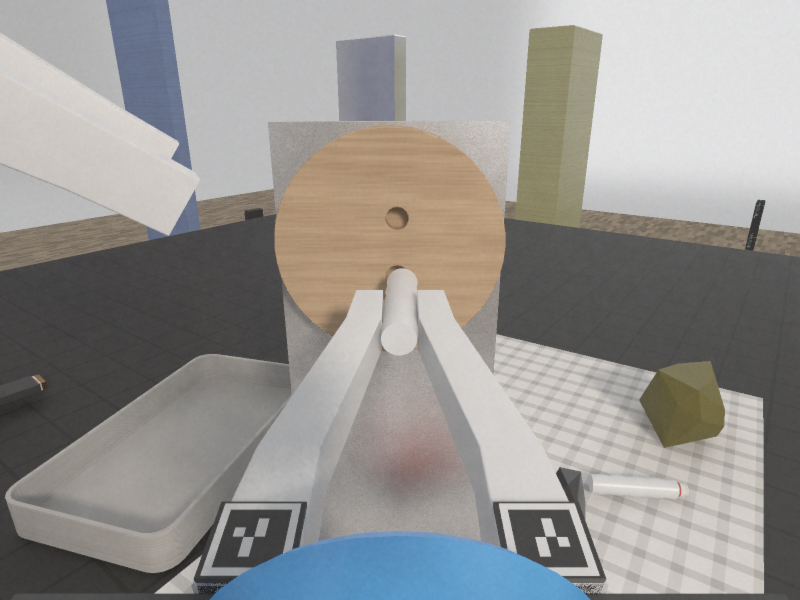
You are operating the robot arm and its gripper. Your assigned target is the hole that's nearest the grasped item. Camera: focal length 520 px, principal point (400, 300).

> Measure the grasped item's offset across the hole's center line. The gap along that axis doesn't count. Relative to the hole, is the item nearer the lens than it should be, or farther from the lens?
Nearer

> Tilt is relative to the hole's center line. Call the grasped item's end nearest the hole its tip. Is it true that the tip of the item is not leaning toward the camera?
No

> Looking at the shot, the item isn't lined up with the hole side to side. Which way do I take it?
Left

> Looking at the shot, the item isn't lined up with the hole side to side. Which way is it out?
Right

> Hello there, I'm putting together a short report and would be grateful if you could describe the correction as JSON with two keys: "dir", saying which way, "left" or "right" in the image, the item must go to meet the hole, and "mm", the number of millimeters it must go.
{"dir": "left", "mm": 2.3}
